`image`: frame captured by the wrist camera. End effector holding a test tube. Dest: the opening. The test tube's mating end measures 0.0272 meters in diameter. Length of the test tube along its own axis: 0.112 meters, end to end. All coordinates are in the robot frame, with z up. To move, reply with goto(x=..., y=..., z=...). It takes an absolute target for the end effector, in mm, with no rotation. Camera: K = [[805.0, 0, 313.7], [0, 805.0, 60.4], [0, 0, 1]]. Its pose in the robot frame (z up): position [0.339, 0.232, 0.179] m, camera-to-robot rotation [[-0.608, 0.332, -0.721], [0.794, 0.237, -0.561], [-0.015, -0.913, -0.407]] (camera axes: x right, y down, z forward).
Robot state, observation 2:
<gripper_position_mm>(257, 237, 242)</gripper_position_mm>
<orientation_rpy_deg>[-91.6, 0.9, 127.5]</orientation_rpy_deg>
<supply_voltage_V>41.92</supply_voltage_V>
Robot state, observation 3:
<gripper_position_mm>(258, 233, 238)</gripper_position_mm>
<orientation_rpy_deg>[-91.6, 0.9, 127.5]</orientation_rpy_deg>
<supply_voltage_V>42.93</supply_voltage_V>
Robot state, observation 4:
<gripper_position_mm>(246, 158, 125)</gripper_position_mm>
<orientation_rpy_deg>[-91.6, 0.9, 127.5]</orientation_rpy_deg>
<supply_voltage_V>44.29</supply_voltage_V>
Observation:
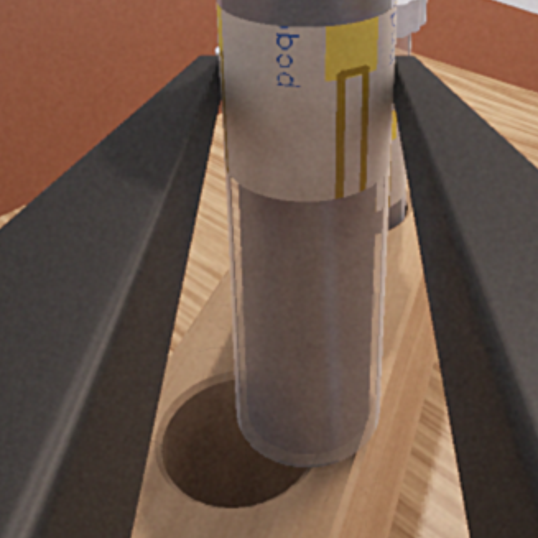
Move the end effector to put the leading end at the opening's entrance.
goto(x=257, y=151, z=124)
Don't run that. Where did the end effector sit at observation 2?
(257, 237, 242)
